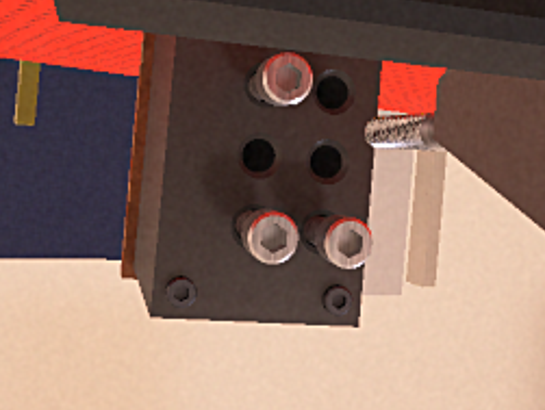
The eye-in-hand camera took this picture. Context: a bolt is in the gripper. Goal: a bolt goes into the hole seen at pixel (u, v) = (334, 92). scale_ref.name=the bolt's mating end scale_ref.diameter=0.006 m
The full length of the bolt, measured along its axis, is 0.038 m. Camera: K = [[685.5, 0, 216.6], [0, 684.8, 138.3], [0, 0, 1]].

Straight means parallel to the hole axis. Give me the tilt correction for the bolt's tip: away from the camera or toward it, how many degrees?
Away from the camera, 4°

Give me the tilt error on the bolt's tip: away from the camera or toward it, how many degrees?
Toward the camera, 4°

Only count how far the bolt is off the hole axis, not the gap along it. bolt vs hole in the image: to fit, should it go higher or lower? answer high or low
high

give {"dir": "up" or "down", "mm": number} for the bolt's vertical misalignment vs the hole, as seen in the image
{"dir": "down", "mm": 9}

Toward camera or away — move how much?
1 mm toward the camera.

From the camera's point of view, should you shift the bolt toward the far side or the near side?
The near side

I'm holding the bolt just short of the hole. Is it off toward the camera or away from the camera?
It's off away from the camera.
